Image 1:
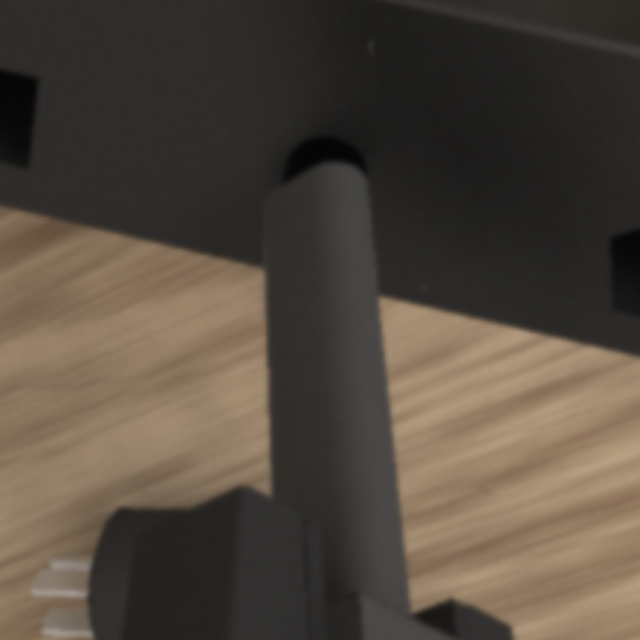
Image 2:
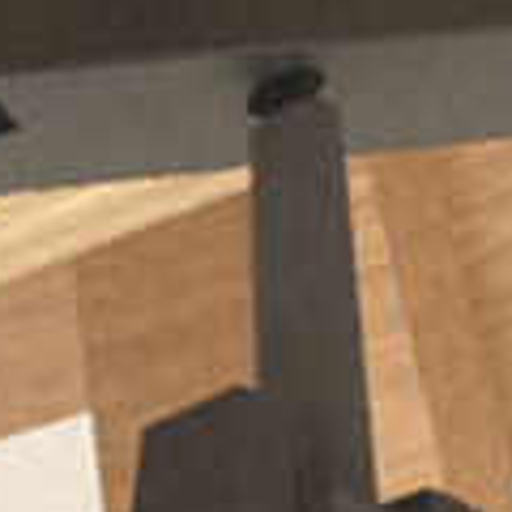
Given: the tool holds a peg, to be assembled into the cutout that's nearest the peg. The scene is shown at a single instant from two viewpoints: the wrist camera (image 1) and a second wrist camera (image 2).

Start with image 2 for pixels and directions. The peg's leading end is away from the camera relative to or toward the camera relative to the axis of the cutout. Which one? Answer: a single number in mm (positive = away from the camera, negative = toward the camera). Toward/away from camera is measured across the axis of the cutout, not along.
2.0
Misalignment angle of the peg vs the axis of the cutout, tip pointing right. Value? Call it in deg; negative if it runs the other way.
7
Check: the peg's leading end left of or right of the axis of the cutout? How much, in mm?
0.3 mm right
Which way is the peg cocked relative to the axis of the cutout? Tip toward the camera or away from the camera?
away
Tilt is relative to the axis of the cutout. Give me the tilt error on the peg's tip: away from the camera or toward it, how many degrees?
Away from the camera, 19°
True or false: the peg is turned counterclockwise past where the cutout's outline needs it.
False
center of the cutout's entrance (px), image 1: (321, 191)
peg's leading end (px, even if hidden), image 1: (313, 191)
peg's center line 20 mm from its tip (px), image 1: (324, 346)
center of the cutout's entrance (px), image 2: (285, 94)
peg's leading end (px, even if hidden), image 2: (294, 123)
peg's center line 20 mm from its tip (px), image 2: (302, 263)
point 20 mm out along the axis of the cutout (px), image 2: (319, 252)
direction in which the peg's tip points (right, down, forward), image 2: [-0.01, -0.68, 0.73]
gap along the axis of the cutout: 3.2 mm
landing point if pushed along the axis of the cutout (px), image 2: (289, 99)
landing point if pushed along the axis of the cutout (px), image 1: (316, 175)
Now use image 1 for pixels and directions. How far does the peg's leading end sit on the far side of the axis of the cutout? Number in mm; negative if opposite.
-1.8
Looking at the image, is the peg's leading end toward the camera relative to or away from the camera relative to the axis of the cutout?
toward
